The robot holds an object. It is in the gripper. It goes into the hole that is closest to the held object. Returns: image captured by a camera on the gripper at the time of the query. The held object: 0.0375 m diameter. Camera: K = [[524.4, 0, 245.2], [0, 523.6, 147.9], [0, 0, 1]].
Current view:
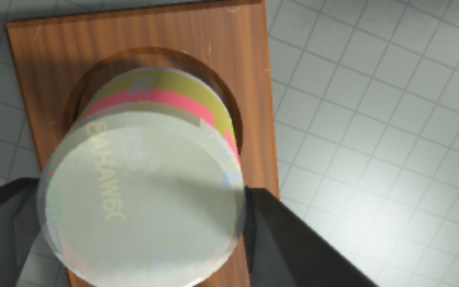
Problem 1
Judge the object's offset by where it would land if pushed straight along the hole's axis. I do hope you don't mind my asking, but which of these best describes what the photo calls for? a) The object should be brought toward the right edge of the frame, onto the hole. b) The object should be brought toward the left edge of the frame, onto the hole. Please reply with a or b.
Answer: b
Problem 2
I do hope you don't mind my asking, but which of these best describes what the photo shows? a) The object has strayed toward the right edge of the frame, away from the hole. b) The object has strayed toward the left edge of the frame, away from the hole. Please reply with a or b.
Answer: a
